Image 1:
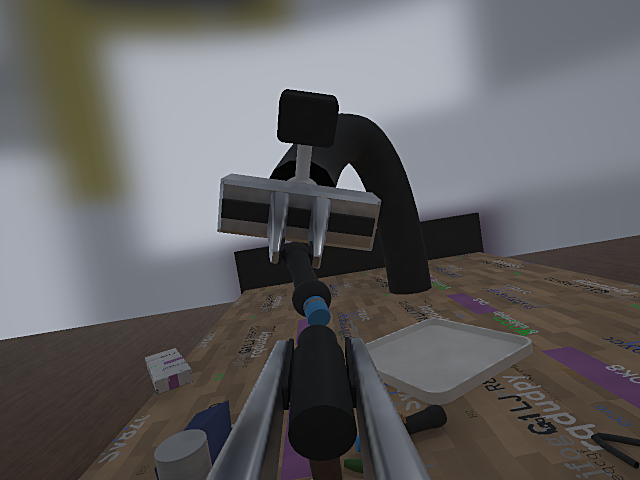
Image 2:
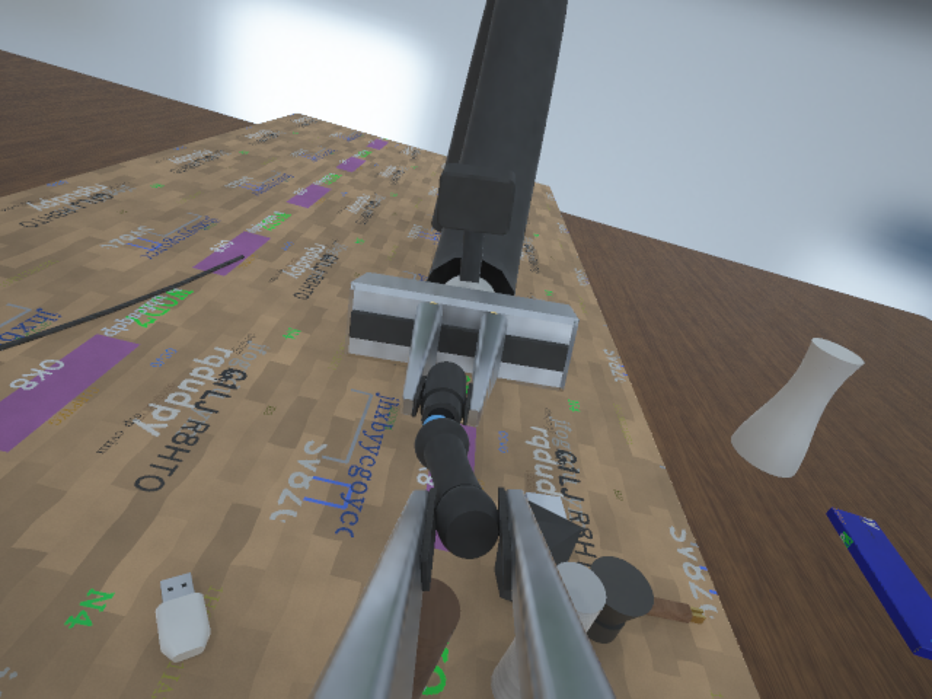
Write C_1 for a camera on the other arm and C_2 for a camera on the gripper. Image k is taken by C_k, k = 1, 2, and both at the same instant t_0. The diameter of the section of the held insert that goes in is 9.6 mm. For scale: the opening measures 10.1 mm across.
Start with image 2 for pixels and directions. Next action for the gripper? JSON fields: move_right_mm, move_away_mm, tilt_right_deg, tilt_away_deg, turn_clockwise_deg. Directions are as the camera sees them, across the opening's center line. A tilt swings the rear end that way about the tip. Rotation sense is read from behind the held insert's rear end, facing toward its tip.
{"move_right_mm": 1.3, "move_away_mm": 2.6, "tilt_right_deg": -10, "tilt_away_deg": 6, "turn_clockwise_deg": 0}
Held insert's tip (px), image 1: [319, 318]
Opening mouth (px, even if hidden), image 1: [317, 341]
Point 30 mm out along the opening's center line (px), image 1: [315, 304]
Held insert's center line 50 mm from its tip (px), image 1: [299, 264]
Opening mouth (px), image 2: [440, 420]
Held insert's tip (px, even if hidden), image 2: [436, 427]
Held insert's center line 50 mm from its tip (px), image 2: [459, 497]
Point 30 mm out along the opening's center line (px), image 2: [435, 460]
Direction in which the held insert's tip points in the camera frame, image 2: [-0.17, -0.21, 0.96]
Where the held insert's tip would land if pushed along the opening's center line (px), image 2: [438, 413]
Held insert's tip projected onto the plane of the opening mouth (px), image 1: [320, 335]
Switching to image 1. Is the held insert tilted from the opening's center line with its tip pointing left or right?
Right
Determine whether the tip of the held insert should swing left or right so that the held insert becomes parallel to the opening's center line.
Left
